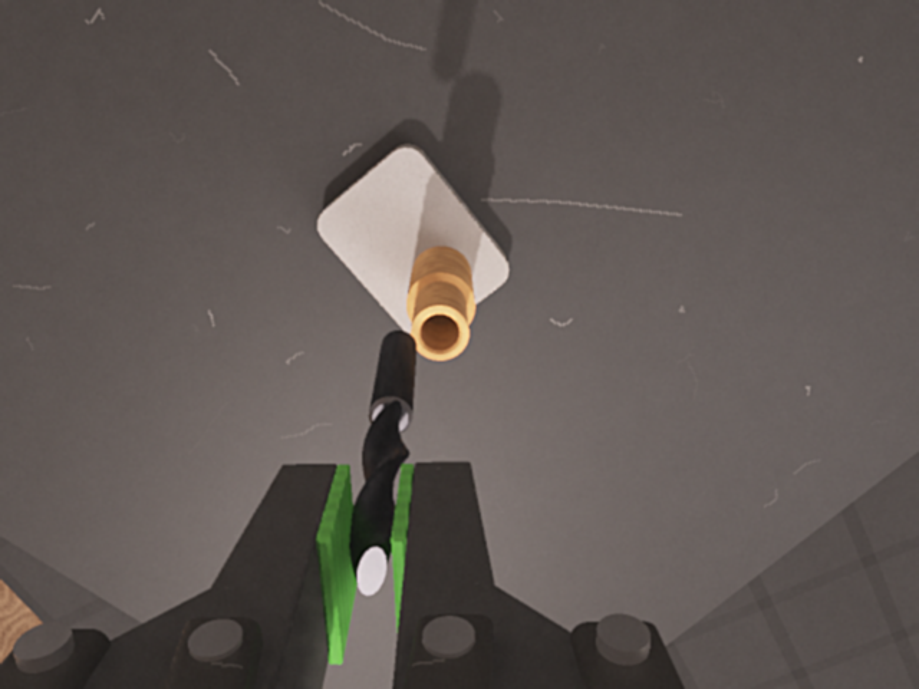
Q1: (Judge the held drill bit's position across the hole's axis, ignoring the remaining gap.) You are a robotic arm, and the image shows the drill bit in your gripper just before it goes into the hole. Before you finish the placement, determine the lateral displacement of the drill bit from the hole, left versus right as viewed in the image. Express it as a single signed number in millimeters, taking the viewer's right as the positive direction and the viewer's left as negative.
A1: -8.4 mm
